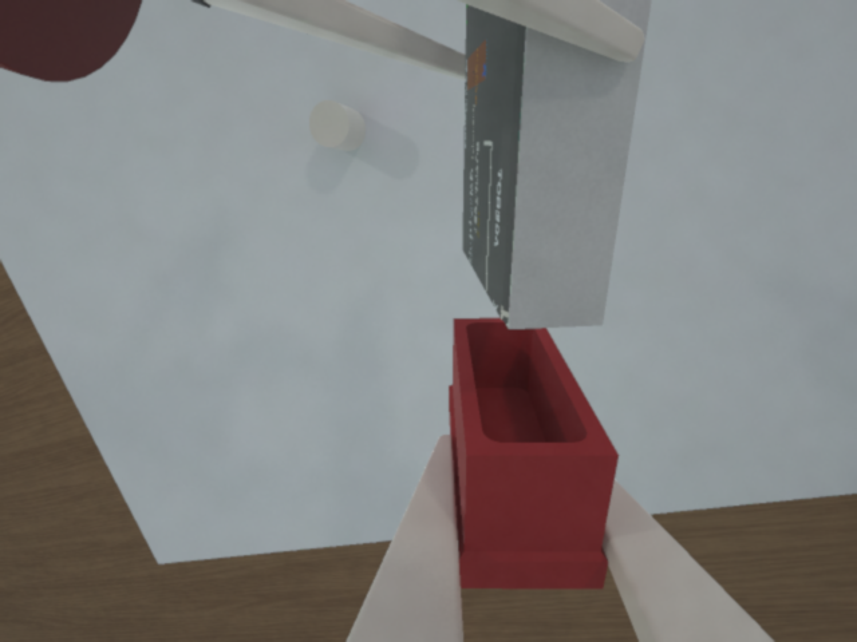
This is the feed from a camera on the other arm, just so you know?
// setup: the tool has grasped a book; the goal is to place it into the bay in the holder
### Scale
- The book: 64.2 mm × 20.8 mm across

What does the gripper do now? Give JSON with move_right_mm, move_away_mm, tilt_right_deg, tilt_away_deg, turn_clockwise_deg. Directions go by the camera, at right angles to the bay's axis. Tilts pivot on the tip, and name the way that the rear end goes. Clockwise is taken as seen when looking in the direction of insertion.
{"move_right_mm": 0.9, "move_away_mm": 0.1, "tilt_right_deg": 0, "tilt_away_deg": 0, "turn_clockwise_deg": 4}
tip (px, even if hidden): [516, 278]
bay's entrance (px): [513, 368]
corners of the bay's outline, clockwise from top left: [465, 322], [531, 322], [592, 442], [484, 442]
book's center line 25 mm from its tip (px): [522, 179]
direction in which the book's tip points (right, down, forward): [0.01, 0.92, 0.39]
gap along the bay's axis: 27 mm
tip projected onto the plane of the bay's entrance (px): [510, 367]
